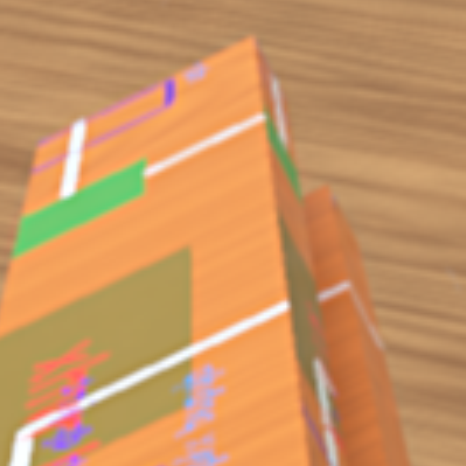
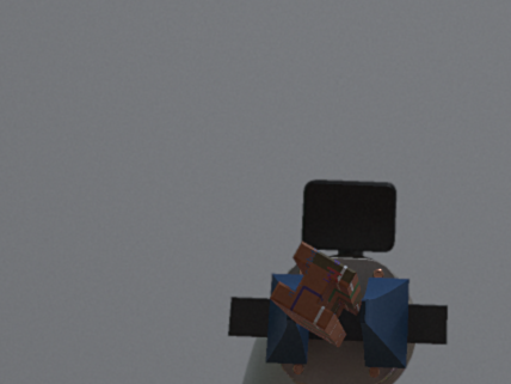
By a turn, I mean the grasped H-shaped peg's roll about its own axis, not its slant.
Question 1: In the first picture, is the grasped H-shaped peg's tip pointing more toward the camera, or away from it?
Away
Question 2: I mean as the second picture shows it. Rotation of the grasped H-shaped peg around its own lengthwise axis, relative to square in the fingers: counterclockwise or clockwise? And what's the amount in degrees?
Clockwise, 27°
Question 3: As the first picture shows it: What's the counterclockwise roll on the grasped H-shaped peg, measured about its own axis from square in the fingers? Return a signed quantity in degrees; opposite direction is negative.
27
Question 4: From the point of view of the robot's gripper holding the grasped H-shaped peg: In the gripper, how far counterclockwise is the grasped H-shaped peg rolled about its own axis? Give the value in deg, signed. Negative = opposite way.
27
